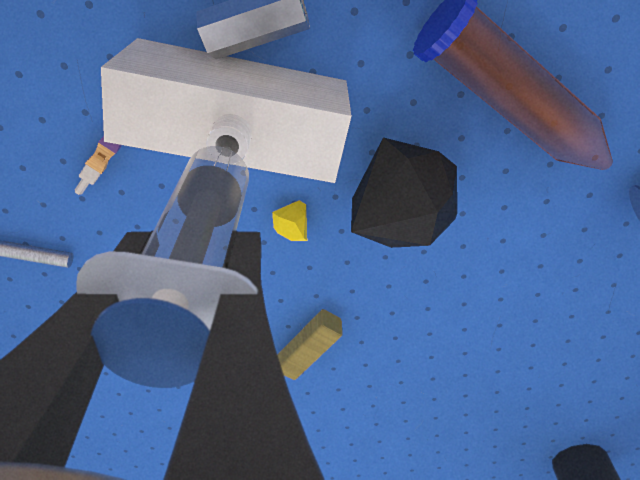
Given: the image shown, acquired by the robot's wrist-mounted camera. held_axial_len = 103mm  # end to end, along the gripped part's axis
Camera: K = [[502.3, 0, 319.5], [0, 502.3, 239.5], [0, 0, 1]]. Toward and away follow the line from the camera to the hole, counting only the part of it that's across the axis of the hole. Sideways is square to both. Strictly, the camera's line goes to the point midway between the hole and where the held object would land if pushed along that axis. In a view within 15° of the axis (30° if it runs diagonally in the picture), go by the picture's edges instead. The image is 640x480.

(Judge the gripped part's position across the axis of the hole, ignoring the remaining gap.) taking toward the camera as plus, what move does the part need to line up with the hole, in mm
+1.3 mm
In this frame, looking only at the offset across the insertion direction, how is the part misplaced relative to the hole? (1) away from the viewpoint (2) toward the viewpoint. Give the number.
1
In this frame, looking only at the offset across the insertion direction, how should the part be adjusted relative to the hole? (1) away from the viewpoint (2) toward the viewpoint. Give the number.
2
